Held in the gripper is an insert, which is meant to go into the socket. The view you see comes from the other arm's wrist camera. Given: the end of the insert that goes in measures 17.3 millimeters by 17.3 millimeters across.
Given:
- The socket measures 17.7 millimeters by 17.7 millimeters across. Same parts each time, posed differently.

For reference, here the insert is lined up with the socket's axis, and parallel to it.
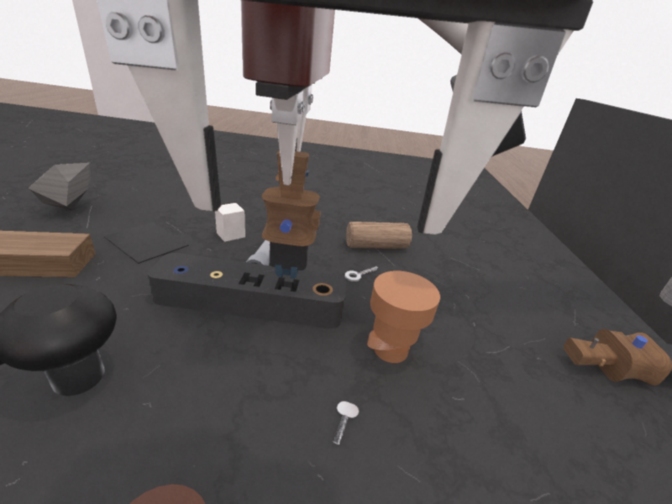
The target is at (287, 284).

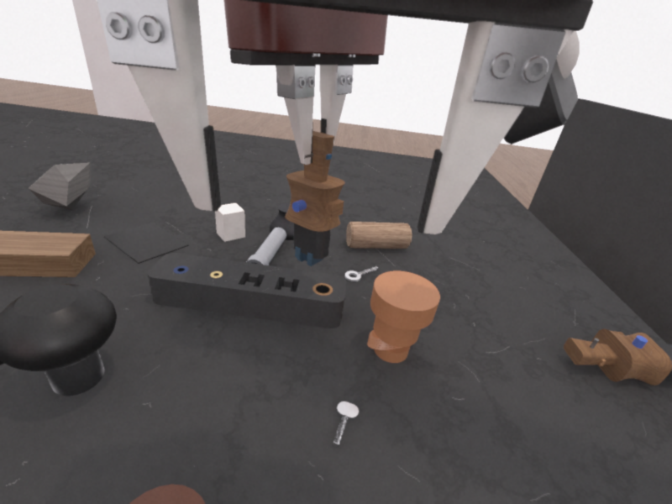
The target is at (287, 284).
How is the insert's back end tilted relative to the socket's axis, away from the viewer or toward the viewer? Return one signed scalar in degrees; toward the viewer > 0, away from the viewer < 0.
-2
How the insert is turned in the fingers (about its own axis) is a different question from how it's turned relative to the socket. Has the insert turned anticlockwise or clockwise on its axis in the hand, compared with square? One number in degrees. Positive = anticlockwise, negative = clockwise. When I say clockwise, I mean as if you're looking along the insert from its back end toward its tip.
0

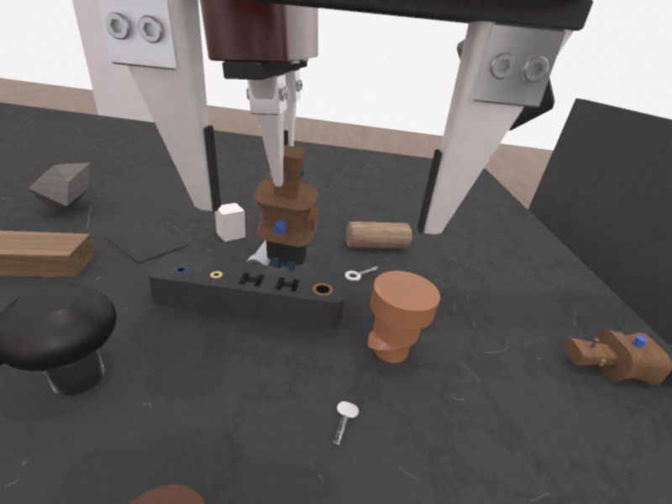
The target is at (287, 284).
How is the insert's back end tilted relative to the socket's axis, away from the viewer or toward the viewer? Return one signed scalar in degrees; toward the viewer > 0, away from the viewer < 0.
14
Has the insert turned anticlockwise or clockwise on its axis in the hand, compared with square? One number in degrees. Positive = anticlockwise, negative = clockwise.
-4

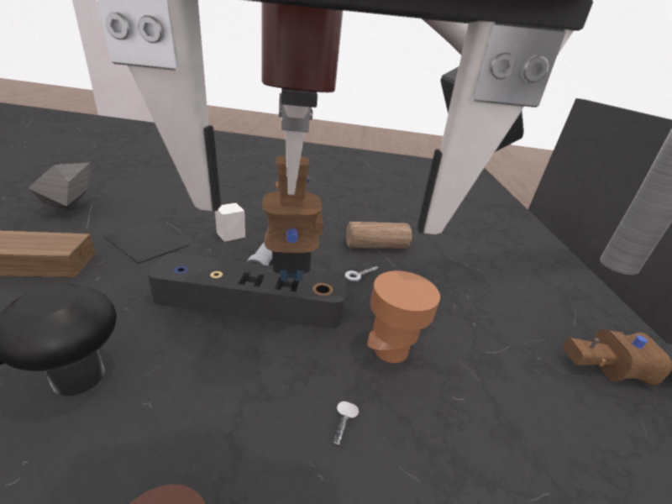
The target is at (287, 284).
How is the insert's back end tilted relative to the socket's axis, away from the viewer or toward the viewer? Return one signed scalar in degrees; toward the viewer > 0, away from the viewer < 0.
7
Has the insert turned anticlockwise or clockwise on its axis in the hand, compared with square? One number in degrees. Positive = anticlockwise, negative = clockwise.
-1

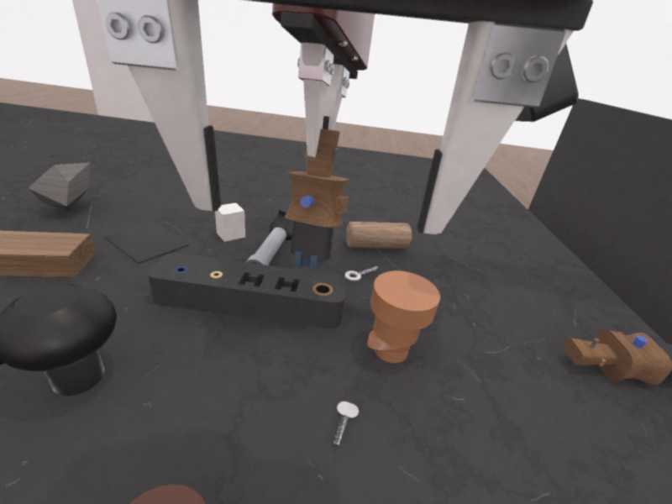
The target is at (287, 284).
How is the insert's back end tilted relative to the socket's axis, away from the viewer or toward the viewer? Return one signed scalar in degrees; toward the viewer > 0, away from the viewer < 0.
-13
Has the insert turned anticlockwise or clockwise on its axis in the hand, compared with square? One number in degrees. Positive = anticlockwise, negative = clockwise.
-5

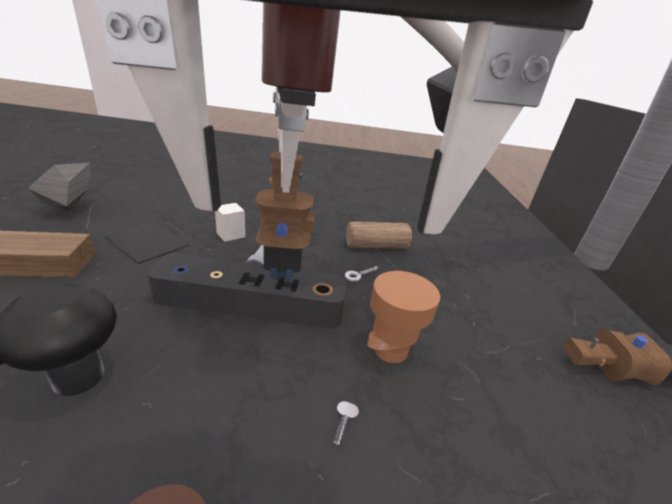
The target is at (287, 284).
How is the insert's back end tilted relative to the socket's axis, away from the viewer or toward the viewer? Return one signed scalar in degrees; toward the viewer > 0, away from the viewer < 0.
1
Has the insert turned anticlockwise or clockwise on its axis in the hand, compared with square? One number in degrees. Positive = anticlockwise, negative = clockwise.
-9

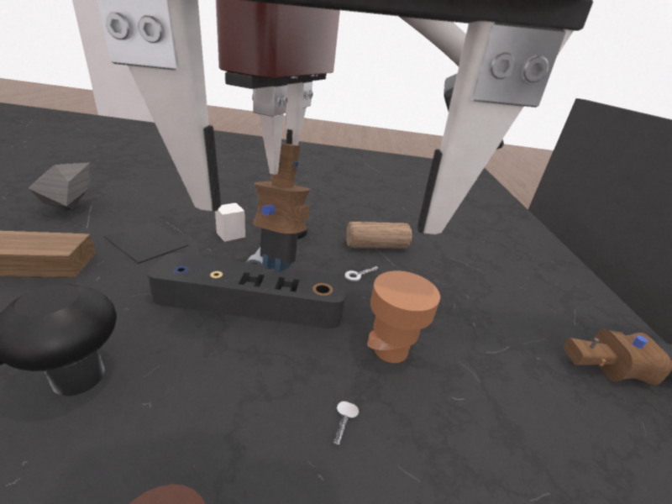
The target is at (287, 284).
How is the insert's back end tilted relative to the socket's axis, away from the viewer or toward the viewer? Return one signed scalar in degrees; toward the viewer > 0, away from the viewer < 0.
-12
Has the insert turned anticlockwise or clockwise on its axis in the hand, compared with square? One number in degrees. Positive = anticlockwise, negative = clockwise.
-10
